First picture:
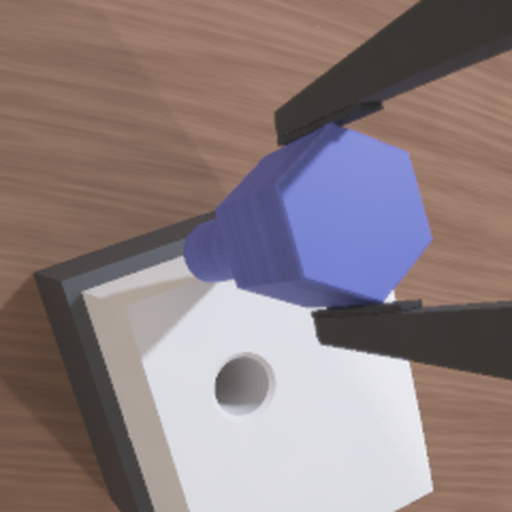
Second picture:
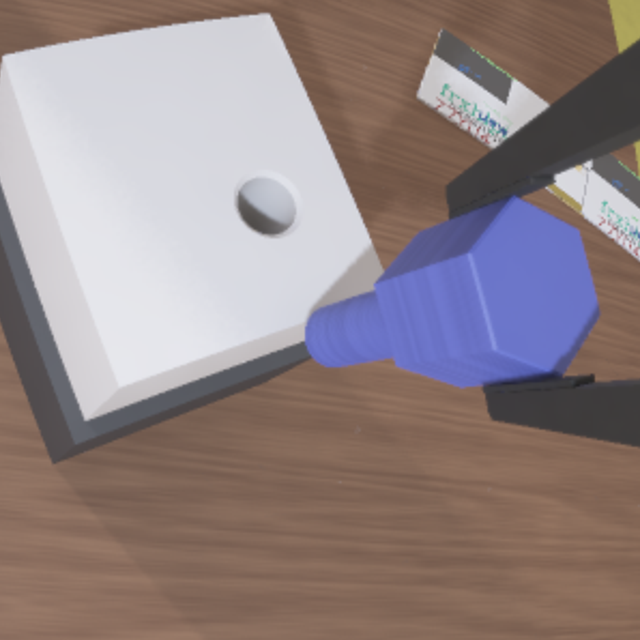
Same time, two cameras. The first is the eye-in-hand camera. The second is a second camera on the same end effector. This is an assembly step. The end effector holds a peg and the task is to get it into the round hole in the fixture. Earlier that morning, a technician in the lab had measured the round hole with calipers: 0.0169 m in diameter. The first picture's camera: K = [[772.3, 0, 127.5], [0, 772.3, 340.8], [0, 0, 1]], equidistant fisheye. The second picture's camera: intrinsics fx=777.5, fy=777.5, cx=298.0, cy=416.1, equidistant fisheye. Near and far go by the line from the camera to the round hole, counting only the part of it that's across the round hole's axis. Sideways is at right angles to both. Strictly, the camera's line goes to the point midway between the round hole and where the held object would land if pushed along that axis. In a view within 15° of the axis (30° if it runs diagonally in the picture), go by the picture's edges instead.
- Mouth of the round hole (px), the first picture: (244, 387)
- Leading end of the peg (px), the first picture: (212, 252)
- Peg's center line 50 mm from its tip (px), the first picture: (297, 229)
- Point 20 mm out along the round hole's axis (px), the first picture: (276, 402)
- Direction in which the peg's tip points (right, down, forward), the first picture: [-0.24, -0.01, 0.97]
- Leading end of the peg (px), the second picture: (332, 336)
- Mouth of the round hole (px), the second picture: (269, 203)
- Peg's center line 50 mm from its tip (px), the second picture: (455, 306)
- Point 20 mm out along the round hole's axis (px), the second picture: (300, 171)
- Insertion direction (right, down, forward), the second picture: [-0.41, 0.15, 0.90]
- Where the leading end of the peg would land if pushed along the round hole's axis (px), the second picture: (324, 340)
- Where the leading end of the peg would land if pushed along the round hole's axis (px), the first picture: (205, 252)
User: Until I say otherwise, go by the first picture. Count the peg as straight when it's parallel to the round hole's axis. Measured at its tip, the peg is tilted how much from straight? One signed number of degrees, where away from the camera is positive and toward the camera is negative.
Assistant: +3.6°
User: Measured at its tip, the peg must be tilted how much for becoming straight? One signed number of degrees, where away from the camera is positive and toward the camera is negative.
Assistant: -3.6°
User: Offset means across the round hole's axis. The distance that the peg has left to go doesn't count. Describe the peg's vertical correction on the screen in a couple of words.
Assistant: Move it down
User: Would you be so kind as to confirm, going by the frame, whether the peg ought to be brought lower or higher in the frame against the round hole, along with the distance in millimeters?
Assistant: Lower, 32 mm
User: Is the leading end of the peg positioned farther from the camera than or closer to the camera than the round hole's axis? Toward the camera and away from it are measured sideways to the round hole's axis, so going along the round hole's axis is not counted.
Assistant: Closer
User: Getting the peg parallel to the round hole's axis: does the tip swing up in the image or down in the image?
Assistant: Up
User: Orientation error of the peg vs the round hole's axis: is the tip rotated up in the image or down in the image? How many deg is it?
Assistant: Down, 6.3°
